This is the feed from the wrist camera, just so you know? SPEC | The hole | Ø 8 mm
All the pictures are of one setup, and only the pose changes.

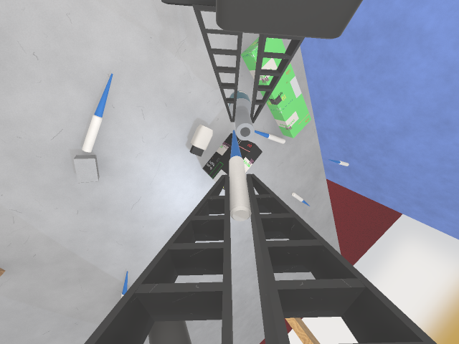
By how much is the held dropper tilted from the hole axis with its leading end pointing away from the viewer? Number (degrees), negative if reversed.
0
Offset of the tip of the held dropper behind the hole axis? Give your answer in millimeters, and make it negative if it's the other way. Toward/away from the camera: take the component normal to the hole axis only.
-3.7

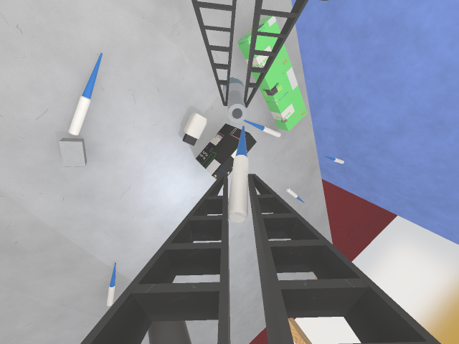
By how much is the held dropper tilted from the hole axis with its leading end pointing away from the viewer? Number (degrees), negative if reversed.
-2
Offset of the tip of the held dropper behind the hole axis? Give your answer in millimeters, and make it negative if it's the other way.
8.6

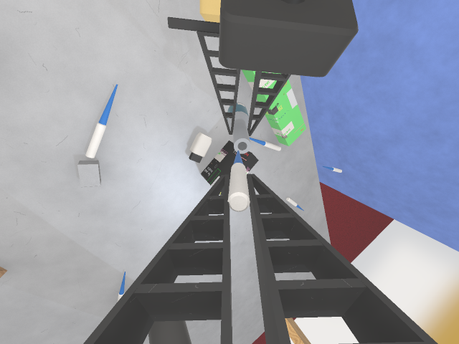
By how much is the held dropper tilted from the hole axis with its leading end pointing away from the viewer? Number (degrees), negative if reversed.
16

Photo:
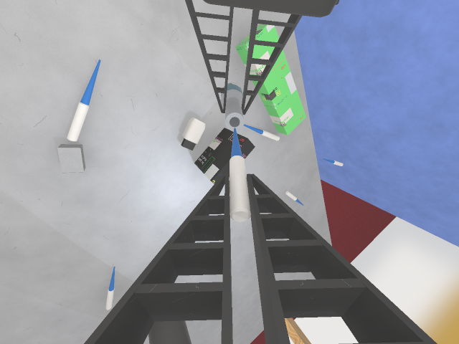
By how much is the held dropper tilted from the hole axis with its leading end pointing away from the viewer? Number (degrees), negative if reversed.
-1
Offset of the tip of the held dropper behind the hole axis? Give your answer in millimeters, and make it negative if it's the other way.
4.3

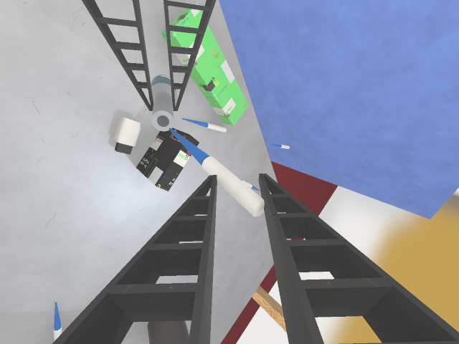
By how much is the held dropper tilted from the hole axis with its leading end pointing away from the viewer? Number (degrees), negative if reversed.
0
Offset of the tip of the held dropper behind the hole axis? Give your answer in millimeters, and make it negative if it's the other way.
4.0
